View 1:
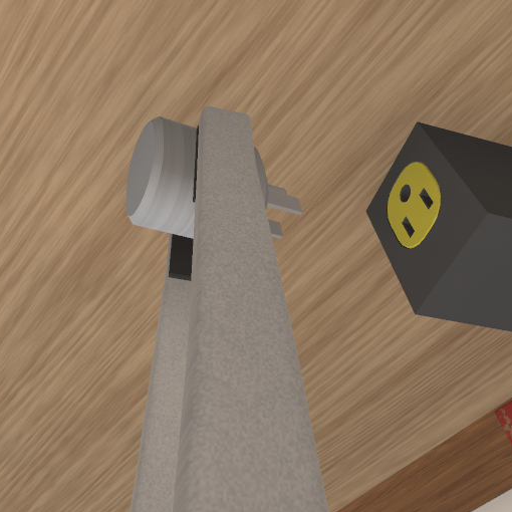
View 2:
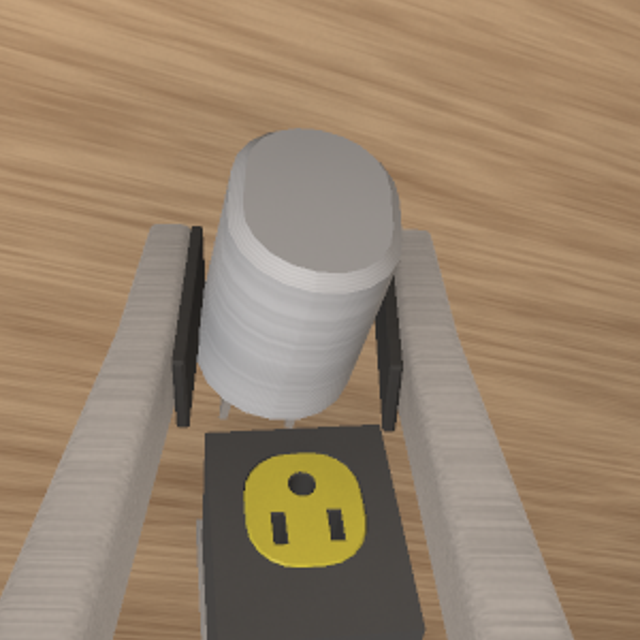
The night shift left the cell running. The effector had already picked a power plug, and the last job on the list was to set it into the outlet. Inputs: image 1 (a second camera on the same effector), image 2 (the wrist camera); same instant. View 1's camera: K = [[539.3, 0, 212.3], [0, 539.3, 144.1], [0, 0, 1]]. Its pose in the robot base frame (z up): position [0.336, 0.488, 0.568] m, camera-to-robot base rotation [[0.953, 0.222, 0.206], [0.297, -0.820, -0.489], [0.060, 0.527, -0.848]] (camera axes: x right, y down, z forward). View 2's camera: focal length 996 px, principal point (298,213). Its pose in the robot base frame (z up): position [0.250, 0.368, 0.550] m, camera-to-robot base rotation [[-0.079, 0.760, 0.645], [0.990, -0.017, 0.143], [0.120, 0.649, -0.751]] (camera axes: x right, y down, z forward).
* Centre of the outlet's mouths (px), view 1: (411,203)
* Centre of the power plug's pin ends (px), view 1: (287,207)
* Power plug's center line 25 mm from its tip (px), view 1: (222,189)
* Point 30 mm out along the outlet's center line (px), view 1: (332,185)
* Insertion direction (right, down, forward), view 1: [0.95, 0.22, 0.21]
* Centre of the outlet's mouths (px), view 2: (305,506)
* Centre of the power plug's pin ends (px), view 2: (257,388)
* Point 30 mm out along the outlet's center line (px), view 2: (317,423)
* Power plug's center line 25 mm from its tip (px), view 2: (283,308)
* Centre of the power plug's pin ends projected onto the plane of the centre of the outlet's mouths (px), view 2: (247,508)
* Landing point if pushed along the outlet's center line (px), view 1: (393,230)
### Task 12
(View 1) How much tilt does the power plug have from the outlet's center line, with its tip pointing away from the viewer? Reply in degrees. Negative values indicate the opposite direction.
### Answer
8
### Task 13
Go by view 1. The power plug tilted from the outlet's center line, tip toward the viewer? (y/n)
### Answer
No
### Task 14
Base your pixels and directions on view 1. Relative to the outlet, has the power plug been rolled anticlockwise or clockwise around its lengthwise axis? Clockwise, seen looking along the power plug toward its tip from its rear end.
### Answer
Clockwise
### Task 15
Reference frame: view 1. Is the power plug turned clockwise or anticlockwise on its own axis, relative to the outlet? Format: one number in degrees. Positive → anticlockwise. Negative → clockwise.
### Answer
-7
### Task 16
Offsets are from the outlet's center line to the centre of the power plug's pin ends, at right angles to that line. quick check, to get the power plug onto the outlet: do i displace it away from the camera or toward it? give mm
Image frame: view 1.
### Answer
toward the camera, 7.3 mm
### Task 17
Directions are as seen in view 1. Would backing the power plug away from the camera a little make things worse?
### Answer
Yes
